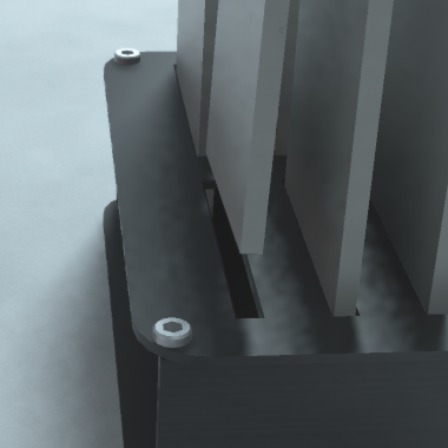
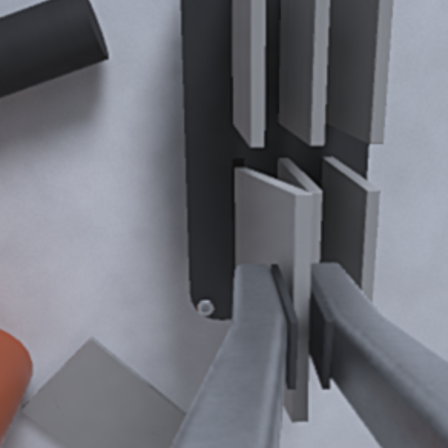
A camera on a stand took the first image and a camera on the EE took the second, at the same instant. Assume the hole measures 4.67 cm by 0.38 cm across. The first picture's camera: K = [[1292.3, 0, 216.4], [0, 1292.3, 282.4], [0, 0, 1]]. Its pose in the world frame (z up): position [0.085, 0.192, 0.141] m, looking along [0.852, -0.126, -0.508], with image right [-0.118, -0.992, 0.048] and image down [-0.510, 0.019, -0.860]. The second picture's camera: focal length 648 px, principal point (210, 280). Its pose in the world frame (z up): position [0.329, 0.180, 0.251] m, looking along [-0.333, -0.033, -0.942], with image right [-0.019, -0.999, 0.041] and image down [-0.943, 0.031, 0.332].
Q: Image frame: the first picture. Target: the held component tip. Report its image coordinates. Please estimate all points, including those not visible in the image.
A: (231, 199)

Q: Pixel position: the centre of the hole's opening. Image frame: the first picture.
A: (230, 242)

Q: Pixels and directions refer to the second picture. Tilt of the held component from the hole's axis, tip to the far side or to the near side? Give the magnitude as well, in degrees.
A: far side, 5.2 degrees

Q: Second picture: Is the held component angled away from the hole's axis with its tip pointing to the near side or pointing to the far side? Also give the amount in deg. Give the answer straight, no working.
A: far side, 5.2 degrees

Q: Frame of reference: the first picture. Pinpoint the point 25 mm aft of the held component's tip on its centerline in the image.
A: (245, 47)

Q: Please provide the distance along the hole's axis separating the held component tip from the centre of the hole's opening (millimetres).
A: 9 mm

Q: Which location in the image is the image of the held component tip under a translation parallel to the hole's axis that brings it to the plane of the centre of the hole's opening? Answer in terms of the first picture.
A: (228, 246)

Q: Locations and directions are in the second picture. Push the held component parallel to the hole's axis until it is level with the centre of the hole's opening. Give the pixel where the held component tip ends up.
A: (238, 232)

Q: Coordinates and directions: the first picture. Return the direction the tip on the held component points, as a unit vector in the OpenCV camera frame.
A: [-0.08, 0.91, 0.40]

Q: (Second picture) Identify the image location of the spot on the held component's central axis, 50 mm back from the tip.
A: (266, 270)

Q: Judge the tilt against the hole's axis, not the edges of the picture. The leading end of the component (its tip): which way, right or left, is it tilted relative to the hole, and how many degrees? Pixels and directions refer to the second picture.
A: Left, 4.6°

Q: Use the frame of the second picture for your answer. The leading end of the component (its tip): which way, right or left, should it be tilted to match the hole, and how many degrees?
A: Right, 4.6°

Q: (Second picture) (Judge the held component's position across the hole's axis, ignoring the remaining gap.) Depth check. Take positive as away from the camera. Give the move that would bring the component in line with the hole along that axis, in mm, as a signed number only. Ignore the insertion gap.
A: -1

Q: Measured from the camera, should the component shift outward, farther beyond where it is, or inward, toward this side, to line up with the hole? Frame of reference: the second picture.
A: Inward

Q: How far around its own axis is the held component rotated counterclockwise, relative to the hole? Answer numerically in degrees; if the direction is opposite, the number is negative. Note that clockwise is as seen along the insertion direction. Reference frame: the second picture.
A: -0.5

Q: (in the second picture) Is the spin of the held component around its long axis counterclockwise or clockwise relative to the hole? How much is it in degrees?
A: clockwise, 0.5 degrees

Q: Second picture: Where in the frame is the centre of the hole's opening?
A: (239, 228)

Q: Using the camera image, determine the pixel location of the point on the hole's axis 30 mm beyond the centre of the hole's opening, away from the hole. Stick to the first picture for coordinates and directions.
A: (240, 73)

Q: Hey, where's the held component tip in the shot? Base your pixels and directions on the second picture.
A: (240, 239)

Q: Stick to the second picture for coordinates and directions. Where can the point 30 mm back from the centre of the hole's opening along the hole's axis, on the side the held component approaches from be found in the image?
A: (248, 254)

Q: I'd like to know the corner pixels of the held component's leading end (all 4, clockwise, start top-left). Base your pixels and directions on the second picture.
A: (234, 167), (245, 167), (245, 306), (235, 307)
